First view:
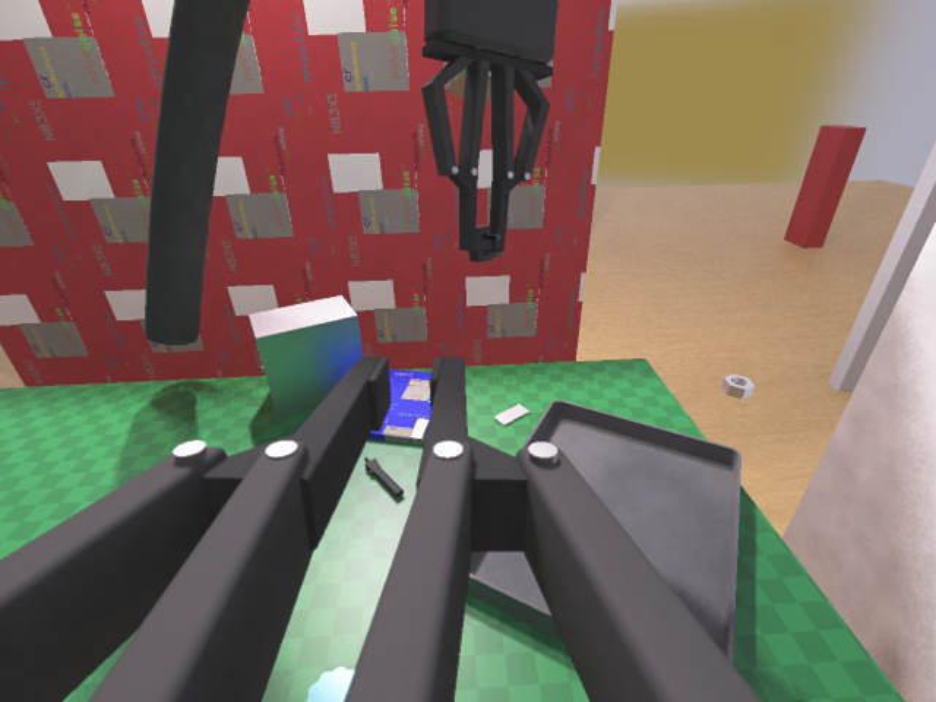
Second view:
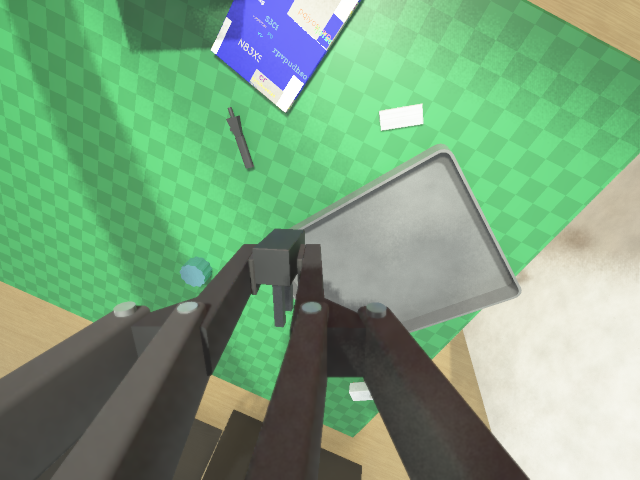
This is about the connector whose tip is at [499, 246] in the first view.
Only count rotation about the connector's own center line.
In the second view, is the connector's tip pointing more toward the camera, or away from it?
away
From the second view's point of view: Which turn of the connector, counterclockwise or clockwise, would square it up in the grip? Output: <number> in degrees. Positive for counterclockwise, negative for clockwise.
8.6
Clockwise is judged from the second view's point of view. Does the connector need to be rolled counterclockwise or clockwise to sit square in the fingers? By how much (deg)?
counterclockwise, 8.6 degrees
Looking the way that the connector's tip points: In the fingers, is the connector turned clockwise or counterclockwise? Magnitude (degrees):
clockwise, 8.6 degrees
